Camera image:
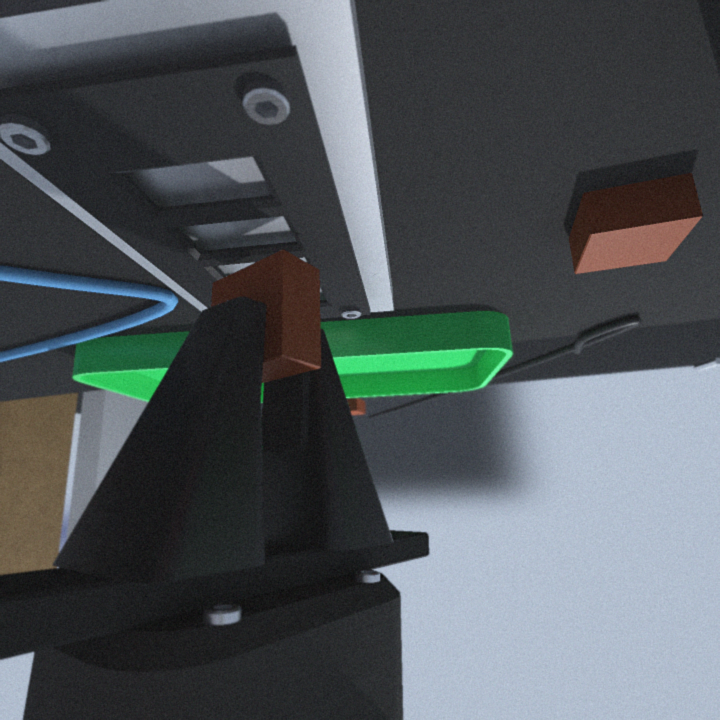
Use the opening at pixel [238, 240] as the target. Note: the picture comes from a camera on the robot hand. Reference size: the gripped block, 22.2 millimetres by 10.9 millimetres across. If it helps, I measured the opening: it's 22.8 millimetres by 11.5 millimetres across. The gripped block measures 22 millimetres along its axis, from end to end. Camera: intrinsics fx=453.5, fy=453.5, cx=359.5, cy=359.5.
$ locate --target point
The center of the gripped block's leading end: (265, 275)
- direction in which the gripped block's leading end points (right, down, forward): [-0.04, -0.95, 0.30]
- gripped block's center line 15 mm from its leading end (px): (263, 339)
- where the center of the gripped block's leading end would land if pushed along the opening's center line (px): (265, 250)
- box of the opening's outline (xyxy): [174, 220, 298, 257]

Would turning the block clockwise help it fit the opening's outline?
Yes.

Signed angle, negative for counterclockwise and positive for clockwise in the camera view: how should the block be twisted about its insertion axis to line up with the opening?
29°

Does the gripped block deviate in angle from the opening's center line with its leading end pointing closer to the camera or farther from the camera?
farther

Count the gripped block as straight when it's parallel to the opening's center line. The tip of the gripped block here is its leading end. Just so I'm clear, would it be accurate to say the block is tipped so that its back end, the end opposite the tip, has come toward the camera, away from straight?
Yes
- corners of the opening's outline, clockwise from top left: (174, 231), (283, 220), (298, 248), (200, 257)

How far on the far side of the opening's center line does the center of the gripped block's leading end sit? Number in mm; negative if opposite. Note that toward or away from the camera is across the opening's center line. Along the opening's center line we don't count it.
3.7
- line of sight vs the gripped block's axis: 62 deg
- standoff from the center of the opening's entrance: 6.0 mm
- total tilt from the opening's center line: 3 deg
